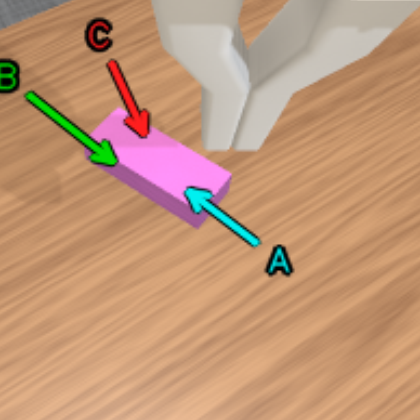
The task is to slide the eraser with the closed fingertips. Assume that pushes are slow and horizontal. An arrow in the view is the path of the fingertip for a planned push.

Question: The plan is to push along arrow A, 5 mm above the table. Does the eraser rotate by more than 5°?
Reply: No.
